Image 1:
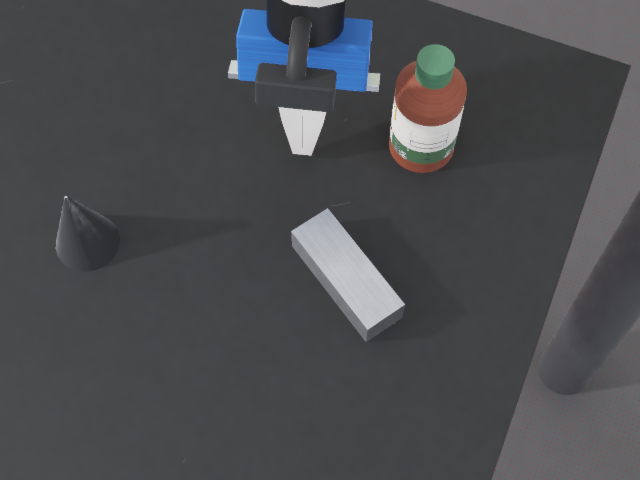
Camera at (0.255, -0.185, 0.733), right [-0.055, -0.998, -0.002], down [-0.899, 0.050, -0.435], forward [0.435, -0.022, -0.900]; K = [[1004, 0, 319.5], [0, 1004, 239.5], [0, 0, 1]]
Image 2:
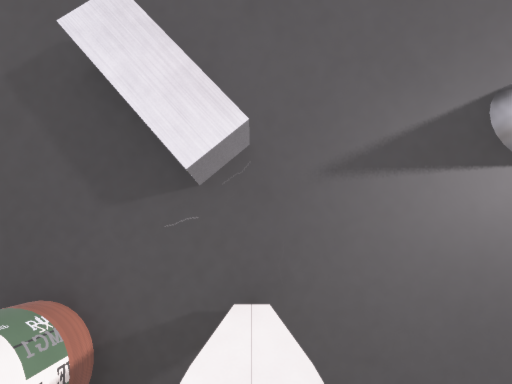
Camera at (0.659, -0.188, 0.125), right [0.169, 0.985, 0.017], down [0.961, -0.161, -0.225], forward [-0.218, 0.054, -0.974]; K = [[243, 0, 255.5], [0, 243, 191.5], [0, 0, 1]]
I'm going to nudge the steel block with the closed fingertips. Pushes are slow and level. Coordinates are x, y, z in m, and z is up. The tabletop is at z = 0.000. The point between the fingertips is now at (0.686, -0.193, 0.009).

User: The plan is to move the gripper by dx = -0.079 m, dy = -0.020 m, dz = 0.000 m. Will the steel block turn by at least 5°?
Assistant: No
